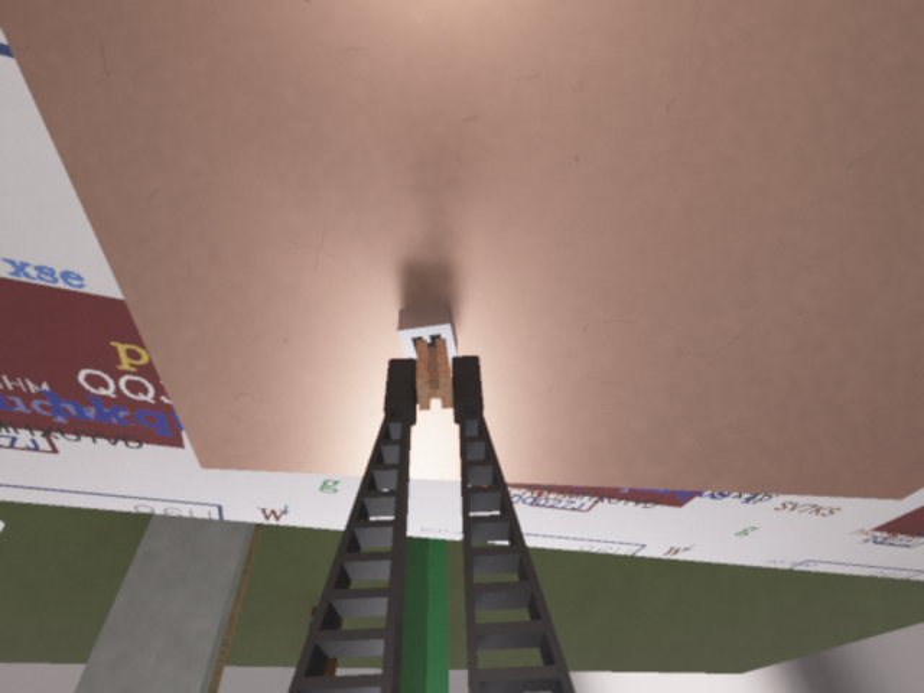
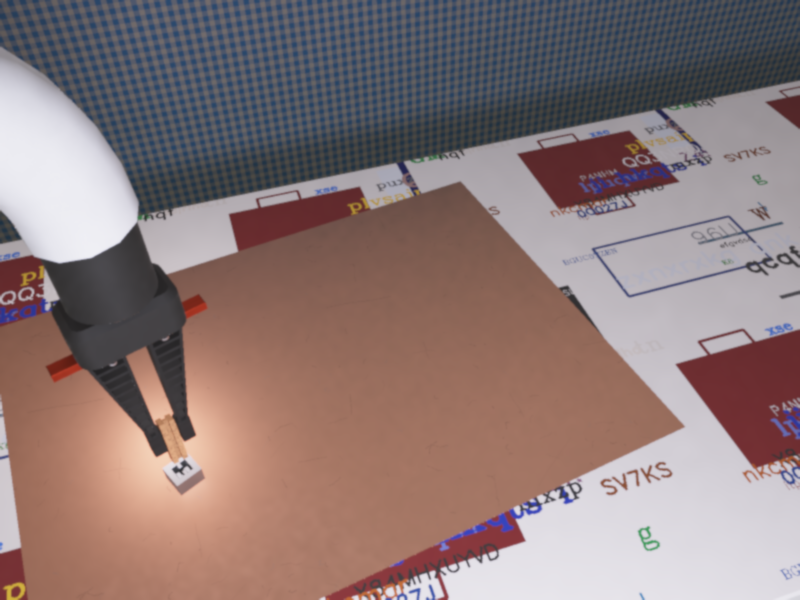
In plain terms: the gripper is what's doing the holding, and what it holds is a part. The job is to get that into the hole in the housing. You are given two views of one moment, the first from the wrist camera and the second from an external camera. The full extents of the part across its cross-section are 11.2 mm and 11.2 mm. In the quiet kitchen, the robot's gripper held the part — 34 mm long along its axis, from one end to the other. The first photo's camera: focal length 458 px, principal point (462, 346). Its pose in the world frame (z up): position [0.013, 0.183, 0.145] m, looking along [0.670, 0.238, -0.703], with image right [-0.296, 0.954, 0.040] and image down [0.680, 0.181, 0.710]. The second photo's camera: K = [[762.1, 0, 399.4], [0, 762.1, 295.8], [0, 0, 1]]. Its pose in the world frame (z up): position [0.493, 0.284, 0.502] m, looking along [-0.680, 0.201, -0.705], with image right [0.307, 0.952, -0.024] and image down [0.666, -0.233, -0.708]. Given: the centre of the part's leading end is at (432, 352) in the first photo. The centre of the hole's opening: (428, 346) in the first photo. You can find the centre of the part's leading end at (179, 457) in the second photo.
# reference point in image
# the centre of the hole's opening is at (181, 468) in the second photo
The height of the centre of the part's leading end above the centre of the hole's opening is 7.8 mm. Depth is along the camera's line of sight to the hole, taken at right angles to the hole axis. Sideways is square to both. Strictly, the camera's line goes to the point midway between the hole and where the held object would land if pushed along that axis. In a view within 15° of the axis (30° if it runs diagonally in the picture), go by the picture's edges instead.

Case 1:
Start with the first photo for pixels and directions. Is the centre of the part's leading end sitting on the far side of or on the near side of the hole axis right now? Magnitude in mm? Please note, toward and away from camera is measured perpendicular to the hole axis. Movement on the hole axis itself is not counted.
4.5 mm to the near side

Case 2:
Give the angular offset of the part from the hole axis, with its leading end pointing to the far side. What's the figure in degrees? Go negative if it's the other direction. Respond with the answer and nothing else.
22.6

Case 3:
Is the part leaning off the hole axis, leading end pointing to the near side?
No

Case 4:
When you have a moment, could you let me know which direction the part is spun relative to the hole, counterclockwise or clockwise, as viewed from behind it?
Clockwise

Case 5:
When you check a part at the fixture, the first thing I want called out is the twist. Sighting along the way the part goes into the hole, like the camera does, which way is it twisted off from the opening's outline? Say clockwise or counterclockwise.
clockwise

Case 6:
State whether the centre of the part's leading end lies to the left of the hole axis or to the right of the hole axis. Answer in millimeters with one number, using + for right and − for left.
1.5

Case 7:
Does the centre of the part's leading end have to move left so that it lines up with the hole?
Yes

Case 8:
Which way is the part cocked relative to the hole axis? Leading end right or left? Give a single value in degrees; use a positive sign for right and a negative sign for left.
-1.5

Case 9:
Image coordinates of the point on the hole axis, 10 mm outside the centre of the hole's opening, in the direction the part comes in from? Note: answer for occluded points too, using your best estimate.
(428, 364)

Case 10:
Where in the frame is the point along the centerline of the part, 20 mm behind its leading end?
(433, 375)

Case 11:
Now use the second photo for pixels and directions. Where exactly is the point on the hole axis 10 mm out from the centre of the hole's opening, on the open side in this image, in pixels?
(178, 461)

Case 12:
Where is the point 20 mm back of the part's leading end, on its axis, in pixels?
(170, 435)

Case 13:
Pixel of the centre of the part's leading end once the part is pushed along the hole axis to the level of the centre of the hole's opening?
(181, 463)

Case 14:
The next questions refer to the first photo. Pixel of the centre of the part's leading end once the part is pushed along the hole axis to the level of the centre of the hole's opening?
(432, 338)
